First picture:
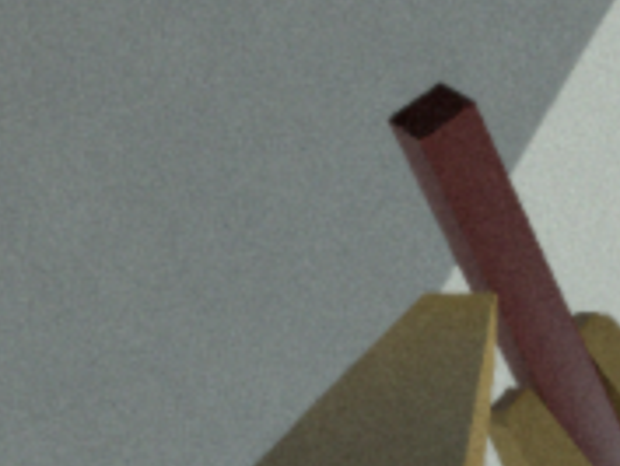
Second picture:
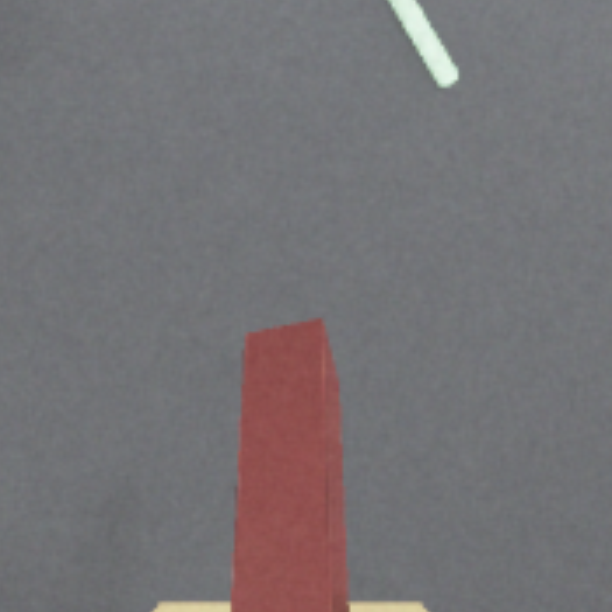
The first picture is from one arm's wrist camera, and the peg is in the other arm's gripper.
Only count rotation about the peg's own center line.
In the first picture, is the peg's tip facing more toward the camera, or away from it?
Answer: toward
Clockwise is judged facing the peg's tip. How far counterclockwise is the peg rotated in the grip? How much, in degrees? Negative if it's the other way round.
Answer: -13
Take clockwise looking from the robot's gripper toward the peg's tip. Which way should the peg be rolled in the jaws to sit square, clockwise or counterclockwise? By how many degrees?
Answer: clockwise, 13°
